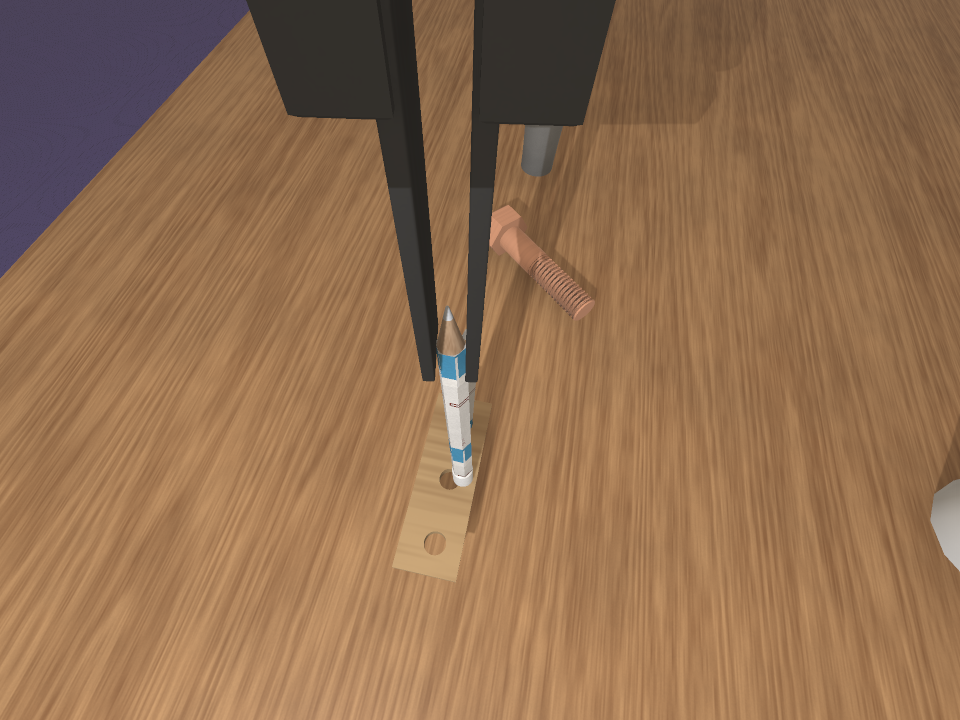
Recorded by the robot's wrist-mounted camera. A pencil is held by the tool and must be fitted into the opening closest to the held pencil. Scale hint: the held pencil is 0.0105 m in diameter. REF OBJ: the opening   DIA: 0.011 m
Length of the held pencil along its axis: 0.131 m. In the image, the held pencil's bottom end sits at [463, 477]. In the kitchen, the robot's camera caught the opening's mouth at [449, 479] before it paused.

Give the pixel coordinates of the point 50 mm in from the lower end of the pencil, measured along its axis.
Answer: [459, 434]
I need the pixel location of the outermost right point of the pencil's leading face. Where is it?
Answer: [471, 477]
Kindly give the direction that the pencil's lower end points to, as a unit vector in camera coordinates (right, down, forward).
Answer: [0.02, 0.58, 0.81]
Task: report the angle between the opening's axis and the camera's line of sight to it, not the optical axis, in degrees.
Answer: 14°
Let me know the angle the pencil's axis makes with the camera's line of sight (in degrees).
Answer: 21°
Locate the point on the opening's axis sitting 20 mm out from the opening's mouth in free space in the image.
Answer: [449, 468]
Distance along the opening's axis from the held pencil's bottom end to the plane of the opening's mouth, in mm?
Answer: Unclear from nearly end-on: roughly 0 to 11 mm. A side view would help.
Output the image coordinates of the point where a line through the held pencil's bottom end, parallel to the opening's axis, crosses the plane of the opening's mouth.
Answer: [463, 478]
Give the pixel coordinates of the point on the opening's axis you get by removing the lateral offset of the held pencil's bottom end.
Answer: [449, 478]
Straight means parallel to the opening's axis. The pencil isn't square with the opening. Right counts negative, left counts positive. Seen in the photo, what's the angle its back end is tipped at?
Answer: 3°
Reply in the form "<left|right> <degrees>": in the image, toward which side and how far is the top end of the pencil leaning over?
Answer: left 3
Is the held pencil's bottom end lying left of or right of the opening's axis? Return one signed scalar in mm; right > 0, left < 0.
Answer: 7
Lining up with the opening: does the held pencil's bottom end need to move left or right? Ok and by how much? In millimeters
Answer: left, 7 mm
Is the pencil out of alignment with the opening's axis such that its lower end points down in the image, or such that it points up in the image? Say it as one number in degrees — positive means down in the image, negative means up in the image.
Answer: 7
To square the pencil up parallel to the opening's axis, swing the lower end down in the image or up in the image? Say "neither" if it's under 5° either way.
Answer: up
